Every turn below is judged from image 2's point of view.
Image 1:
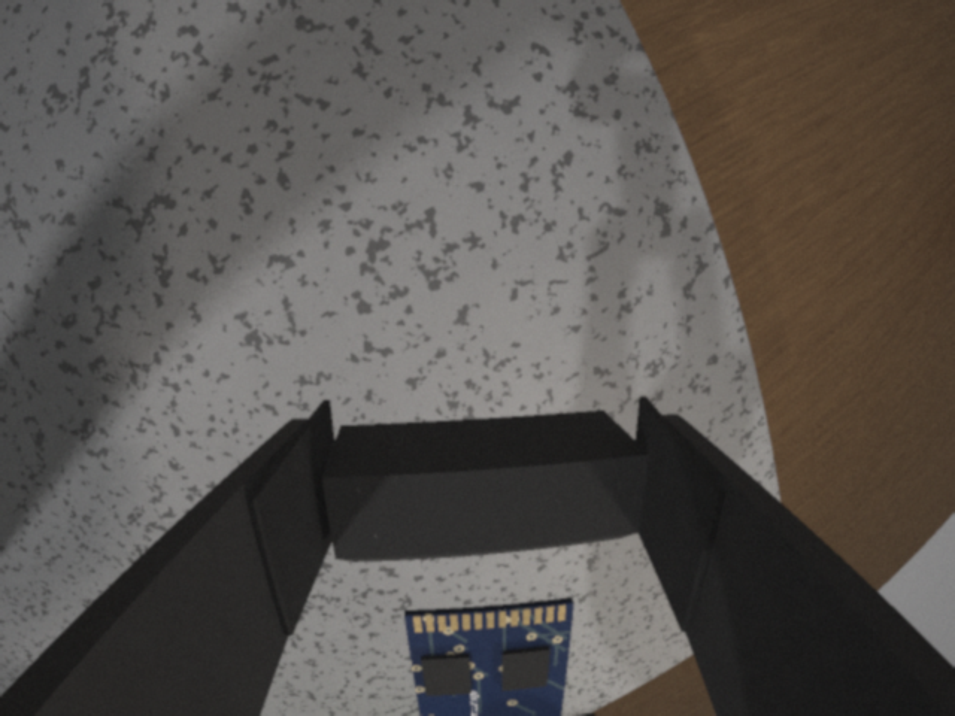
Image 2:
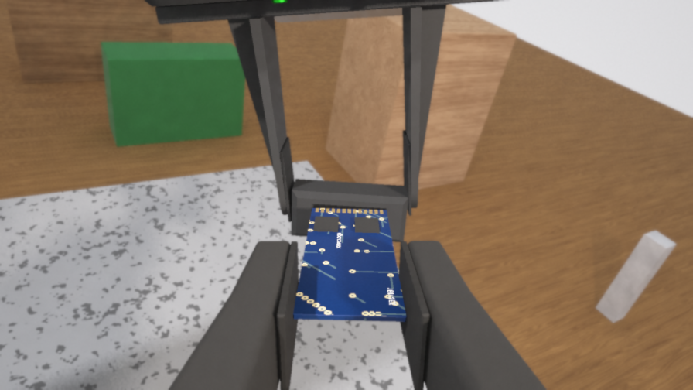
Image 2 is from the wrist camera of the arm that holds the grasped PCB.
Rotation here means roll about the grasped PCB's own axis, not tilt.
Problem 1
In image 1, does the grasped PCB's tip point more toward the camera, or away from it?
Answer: toward
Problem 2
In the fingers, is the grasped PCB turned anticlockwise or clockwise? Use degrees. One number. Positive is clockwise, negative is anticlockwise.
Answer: +1
